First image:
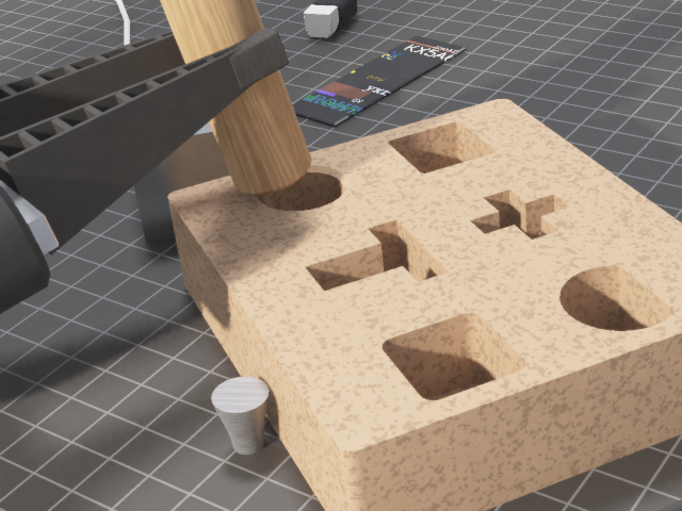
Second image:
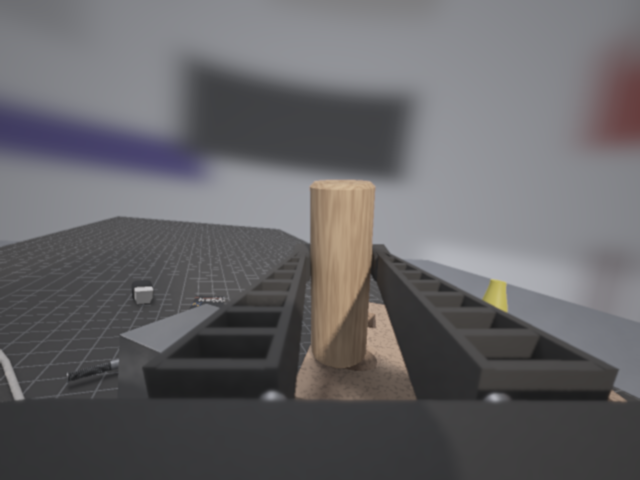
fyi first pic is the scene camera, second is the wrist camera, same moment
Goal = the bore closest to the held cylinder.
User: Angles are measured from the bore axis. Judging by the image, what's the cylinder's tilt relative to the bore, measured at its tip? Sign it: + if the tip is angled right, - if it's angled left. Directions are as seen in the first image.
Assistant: 12°
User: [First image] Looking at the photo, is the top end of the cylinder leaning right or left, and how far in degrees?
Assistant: Left, 12°
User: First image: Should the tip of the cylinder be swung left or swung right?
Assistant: It should be swung left.
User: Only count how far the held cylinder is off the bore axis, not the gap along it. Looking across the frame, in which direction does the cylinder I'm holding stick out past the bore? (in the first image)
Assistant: To the left.
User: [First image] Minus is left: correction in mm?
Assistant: 9.7 mm
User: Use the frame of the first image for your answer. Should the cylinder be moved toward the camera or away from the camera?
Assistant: toward the camera
